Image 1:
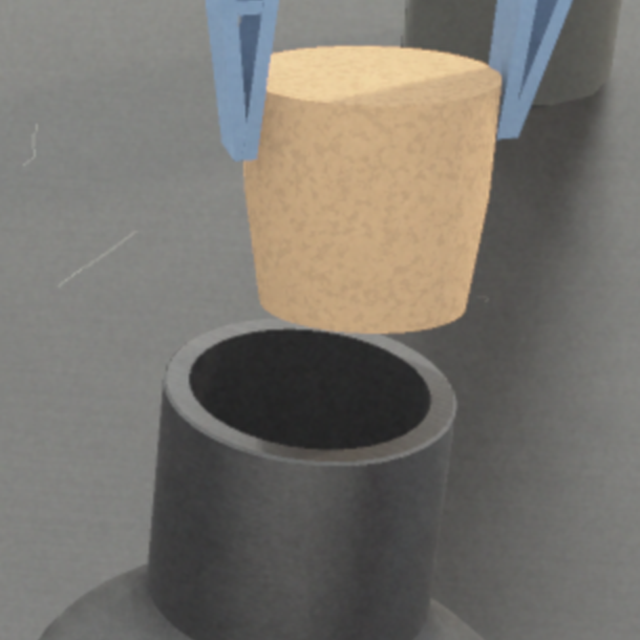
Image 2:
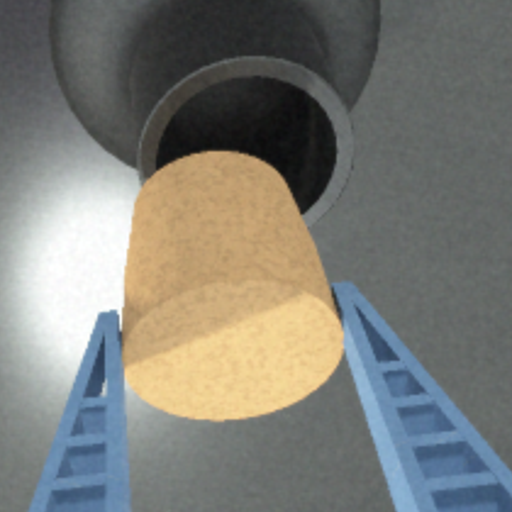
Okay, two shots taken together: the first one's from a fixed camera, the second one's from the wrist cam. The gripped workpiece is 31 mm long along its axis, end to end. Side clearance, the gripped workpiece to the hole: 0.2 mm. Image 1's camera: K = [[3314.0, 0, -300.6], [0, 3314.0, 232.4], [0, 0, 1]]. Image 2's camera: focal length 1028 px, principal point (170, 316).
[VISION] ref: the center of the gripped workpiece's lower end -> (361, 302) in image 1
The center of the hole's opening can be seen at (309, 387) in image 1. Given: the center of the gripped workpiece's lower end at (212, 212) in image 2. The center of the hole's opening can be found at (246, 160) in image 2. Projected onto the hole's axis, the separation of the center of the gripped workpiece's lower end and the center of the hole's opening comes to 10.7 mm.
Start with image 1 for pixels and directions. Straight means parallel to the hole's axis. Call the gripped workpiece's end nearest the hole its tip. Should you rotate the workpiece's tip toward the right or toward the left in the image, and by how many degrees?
Toward the left, 4°
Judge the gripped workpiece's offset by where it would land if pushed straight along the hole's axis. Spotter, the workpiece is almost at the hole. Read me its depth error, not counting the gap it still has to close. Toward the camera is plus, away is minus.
-5.8 mm
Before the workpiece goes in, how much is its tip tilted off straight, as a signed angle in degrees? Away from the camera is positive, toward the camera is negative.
-11°
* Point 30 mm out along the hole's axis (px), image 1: (330, 188)
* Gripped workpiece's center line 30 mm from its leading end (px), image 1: (369, 85)
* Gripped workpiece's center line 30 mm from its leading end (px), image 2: (231, 349)
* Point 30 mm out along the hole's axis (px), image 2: (271, 256)
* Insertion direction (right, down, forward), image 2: [-0.07, -0.61, 0.79]
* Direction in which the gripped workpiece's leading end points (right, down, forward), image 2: [-0.07, -0.76, 0.65]
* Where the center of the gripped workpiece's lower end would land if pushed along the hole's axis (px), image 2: (206, 180)
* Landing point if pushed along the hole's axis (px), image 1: (354, 371)
